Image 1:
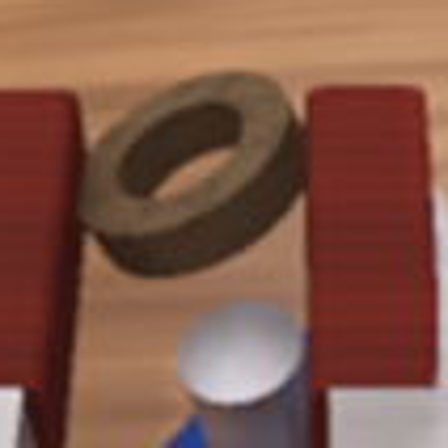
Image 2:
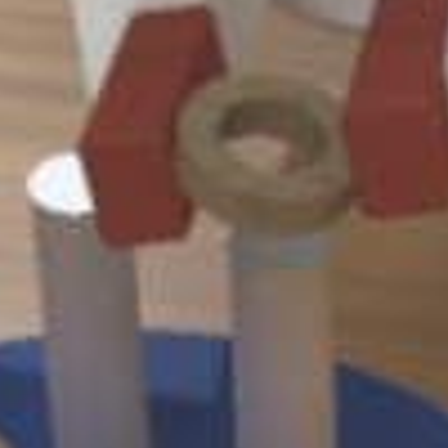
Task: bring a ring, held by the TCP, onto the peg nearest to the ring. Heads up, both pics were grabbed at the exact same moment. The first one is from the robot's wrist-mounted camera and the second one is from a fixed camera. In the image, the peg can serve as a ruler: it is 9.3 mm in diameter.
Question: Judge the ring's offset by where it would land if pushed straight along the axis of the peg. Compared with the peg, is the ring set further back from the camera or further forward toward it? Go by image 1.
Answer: Further back

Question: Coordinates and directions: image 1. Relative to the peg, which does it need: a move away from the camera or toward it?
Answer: toward

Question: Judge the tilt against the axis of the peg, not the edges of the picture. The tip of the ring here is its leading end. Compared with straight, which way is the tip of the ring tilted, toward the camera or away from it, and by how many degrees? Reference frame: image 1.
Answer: Toward the camera, 9°

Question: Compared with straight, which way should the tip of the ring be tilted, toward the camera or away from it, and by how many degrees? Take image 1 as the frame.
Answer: Away from the camera, 9°

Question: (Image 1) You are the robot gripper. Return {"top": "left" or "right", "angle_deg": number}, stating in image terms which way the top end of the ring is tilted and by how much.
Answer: {"top": "left", "angle_deg": 10}

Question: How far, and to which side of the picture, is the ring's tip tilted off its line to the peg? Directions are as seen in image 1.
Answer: 10° to the right
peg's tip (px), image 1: [239, 351]
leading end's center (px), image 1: [207, 196]
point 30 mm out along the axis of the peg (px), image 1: [125, 30]
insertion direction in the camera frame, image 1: [0.21, 0.69, 0.70]
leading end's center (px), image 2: [264, 174]
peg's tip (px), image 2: [278, 243]
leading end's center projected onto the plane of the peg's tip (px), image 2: [269, 276]
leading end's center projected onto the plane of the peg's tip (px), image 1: [241, 297]
